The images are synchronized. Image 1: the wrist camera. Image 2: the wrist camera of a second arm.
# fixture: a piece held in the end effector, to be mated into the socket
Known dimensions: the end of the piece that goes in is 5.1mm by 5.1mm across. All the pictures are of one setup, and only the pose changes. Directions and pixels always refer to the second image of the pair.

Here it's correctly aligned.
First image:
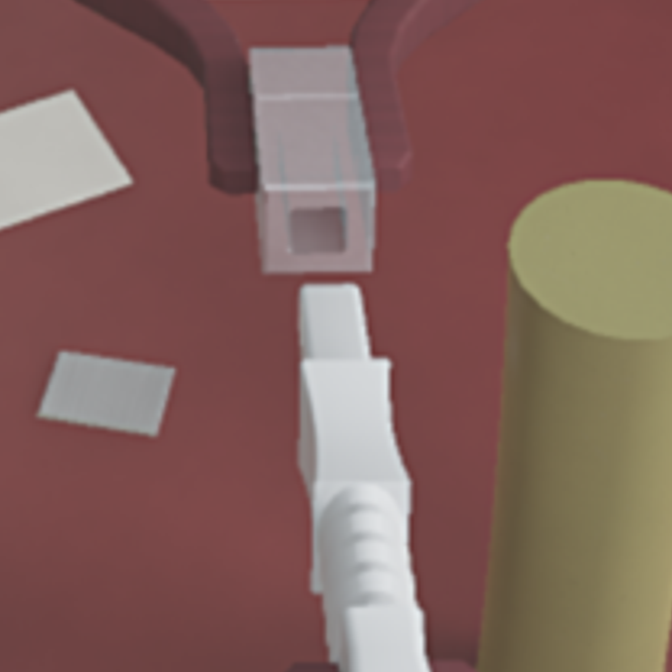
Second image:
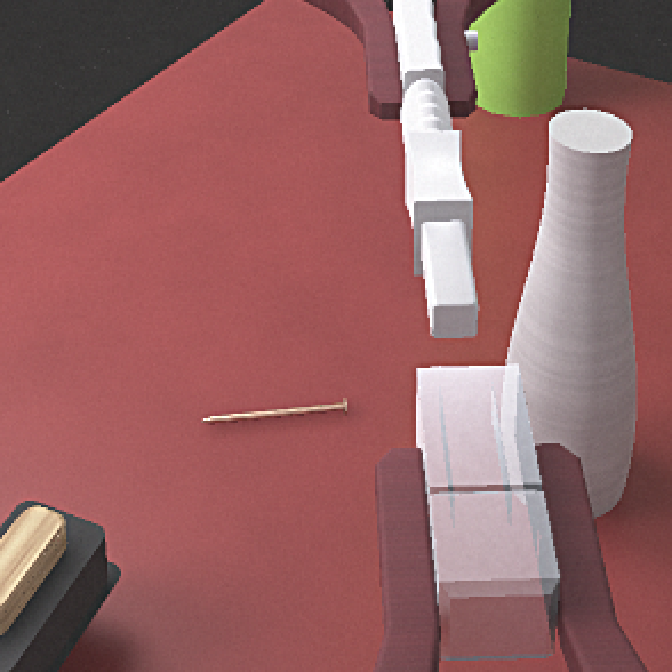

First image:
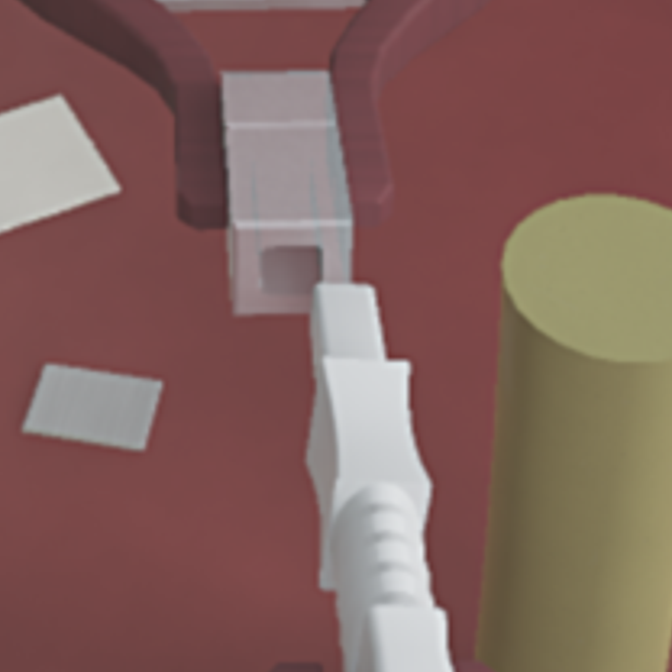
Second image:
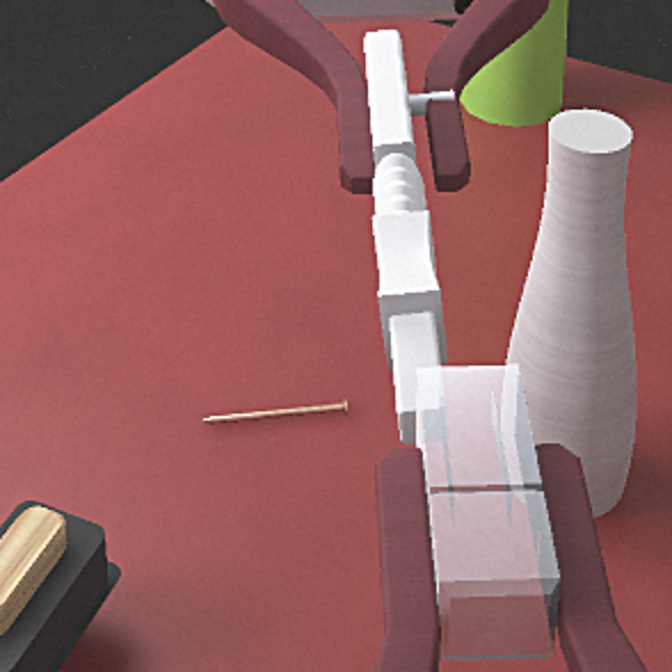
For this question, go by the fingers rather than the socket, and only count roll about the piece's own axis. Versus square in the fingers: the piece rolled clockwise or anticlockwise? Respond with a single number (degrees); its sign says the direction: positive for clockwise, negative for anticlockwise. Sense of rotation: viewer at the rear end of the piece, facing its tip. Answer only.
5.5

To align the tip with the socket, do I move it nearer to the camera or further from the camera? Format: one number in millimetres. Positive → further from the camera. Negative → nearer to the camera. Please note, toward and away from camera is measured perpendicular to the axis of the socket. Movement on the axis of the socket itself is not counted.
-3.4

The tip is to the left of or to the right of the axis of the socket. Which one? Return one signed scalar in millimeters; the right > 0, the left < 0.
-4.6
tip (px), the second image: (423, 426)

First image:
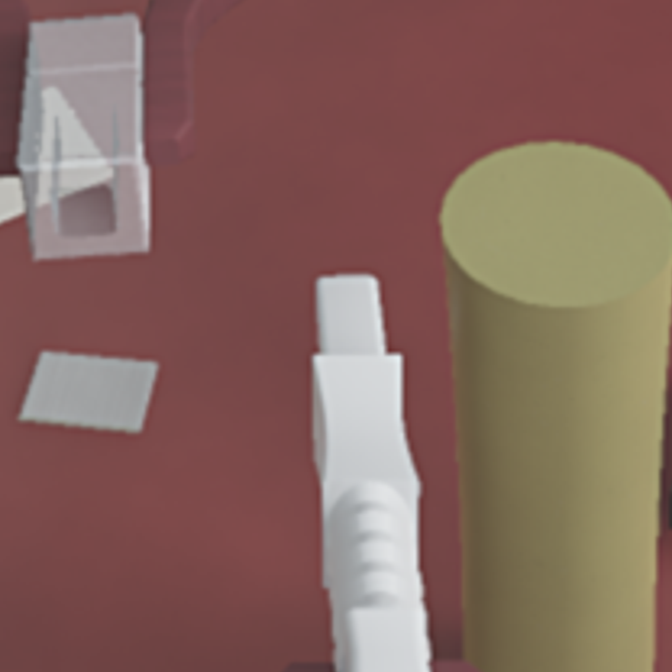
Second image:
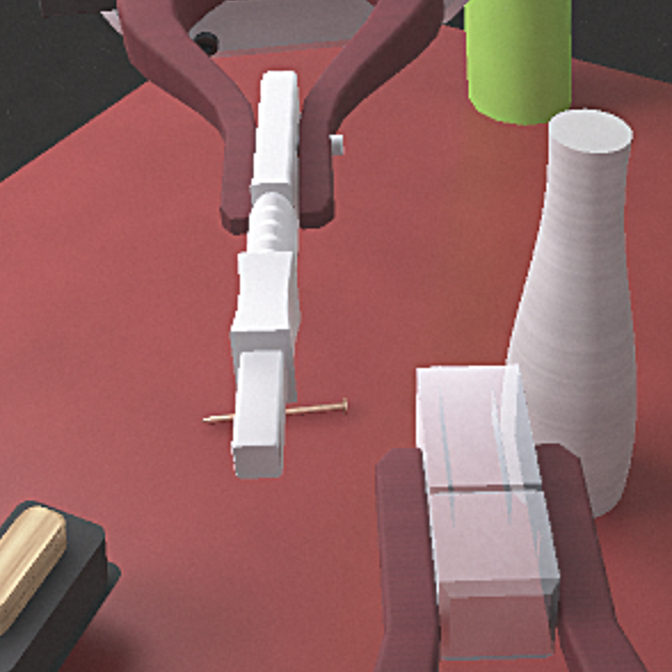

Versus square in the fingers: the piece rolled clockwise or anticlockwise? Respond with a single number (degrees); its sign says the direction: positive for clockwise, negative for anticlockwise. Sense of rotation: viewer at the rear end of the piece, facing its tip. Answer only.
-1.6

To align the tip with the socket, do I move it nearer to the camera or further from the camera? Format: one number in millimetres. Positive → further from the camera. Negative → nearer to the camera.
-9.6

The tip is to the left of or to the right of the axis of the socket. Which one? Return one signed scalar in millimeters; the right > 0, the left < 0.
-22.0
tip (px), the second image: (257, 462)

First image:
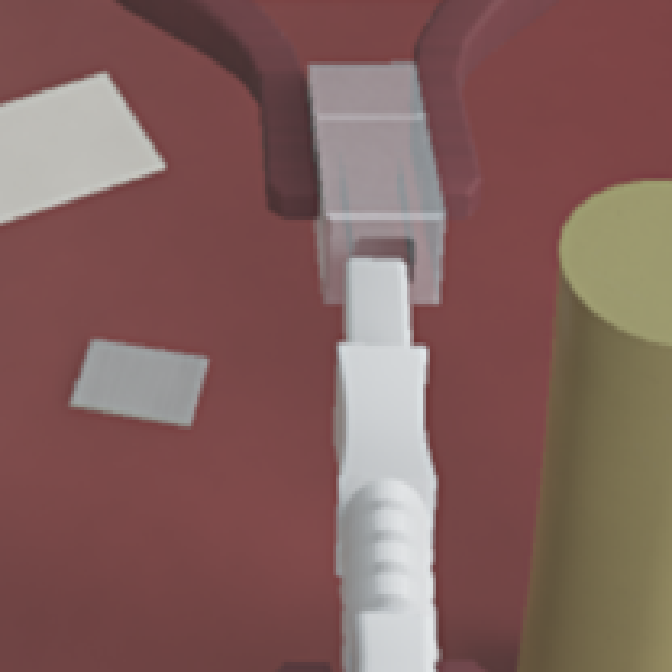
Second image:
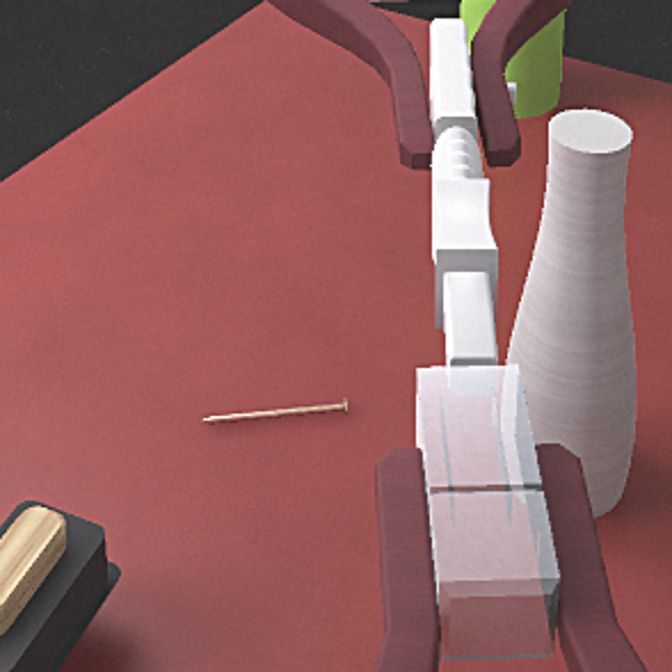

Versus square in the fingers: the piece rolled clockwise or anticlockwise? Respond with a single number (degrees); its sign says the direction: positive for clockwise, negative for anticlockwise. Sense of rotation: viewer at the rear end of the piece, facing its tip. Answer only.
-0.2

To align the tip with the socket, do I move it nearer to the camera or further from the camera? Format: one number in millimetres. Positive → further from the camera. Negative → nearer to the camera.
0.2

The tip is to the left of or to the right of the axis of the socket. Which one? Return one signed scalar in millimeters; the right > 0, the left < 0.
1.1
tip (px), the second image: (473, 376)

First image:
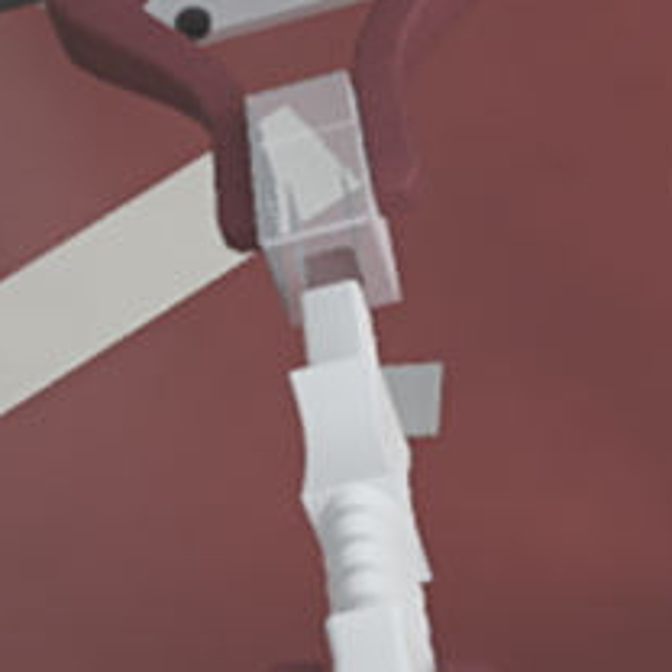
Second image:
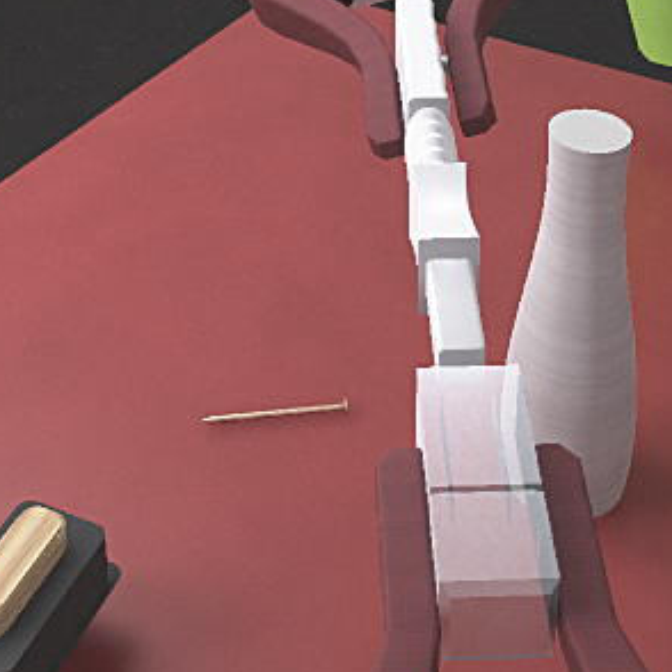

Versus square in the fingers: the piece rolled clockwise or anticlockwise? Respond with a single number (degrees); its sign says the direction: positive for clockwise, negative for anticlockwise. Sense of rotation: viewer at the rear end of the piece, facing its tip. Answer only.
-17.0

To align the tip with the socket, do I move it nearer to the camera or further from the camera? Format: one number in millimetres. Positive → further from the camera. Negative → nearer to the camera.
0.0

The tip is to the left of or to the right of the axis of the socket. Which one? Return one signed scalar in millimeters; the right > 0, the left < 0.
0.0
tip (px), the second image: (461, 366)

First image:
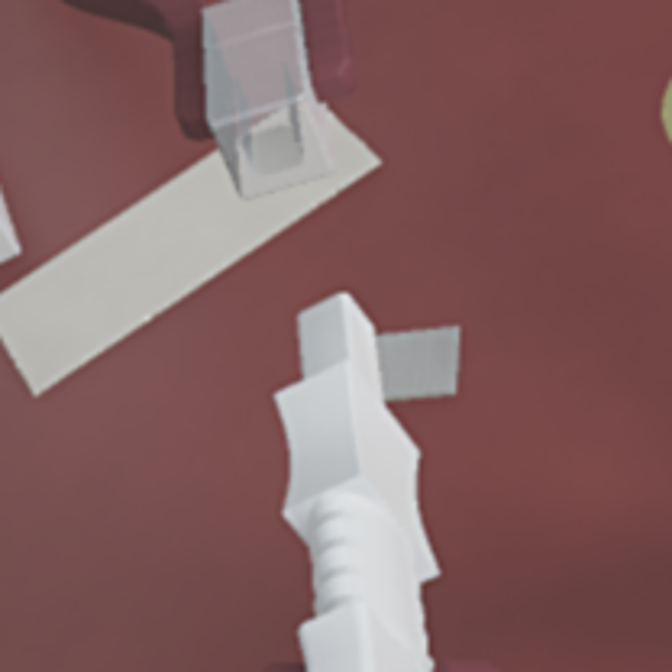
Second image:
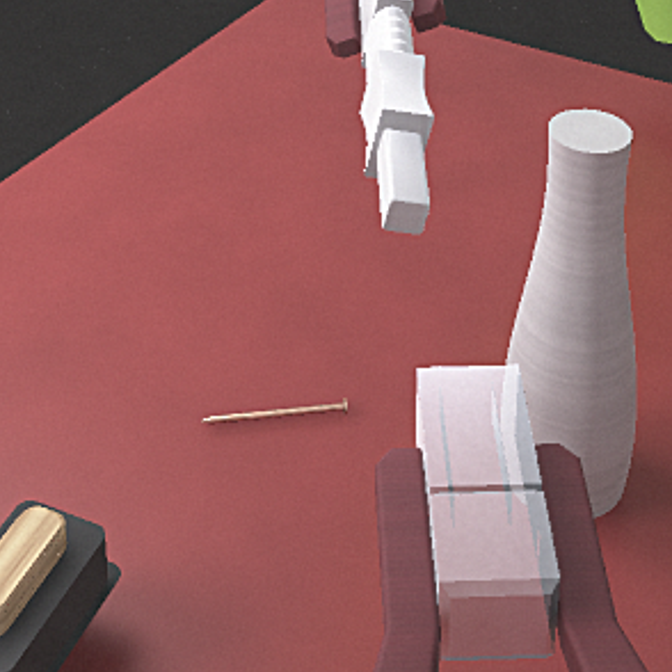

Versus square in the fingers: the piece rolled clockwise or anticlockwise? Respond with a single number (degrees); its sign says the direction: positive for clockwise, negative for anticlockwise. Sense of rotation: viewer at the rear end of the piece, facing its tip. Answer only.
-31.8

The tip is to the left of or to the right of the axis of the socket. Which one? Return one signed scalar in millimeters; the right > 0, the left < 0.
-4.0
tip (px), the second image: (406, 217)
